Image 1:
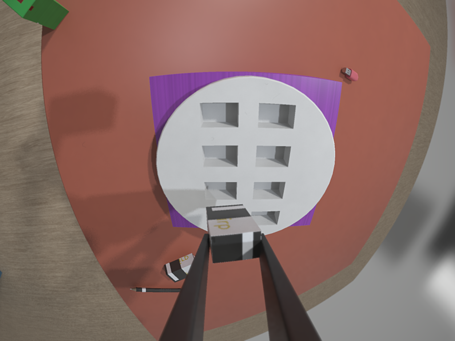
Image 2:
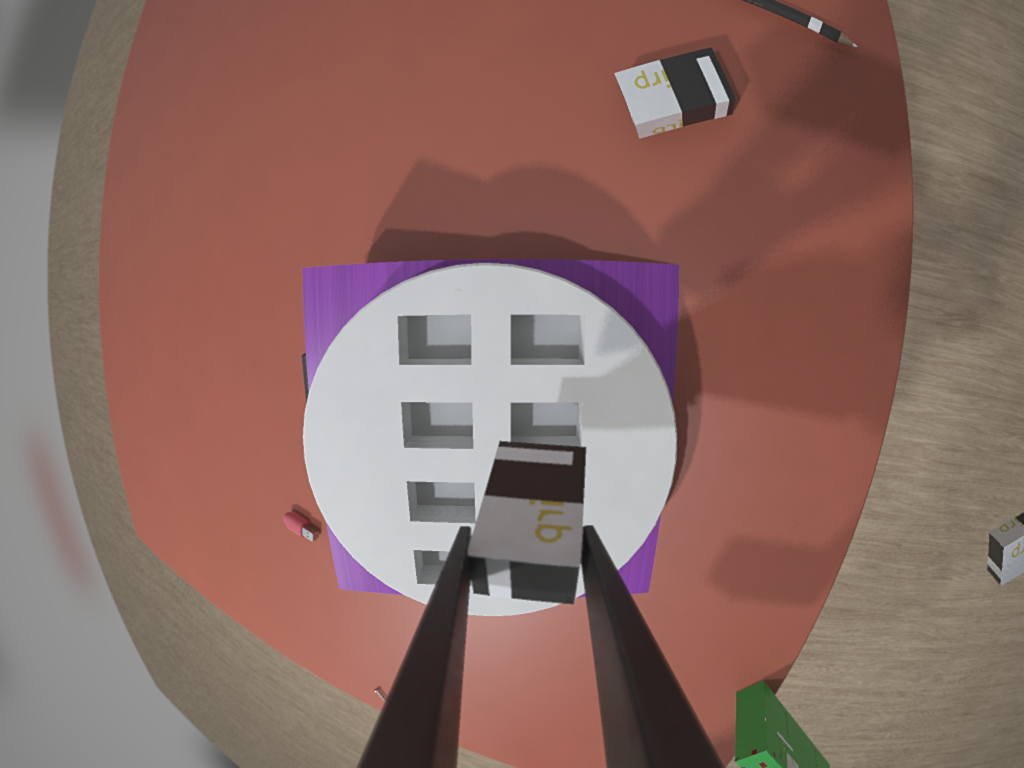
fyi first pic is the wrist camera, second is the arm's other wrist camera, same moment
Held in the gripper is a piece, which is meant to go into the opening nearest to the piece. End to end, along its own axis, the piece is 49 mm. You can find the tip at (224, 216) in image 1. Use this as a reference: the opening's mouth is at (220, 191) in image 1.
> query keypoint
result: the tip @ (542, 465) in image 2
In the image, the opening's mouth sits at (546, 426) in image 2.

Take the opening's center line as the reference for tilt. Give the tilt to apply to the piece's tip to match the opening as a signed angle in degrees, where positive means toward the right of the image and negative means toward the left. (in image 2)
-13°

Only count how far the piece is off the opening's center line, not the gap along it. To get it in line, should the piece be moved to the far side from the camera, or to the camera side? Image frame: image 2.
To the camera side, 1.4 mm.

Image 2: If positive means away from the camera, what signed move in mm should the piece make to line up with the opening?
-1.4 mm

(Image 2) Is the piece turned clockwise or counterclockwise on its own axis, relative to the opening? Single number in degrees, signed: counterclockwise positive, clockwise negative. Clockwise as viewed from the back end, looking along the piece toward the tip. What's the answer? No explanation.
0

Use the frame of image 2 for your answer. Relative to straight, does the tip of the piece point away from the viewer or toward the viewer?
toward

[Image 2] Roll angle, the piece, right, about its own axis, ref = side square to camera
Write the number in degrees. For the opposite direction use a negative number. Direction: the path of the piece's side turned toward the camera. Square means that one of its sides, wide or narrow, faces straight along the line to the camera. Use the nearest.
-6
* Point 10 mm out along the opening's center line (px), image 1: (220, 197)
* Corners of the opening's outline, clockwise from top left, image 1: (204, 182), (237, 182), (236, 199), (205, 199)
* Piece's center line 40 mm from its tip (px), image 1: (233, 240)
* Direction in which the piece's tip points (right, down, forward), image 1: [-0.16, -0.16, 0.97]
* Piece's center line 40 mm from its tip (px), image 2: (527, 556)
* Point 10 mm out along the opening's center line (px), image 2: (548, 433)
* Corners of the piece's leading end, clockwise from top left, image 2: (499, 440), (586, 446), (582, 487), (501, 481)
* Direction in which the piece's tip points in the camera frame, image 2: [0.16, -0.51, 0.84]
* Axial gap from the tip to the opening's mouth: 39.1 mm
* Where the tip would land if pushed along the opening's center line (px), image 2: (536, 431)
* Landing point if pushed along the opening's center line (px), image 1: (225, 189)
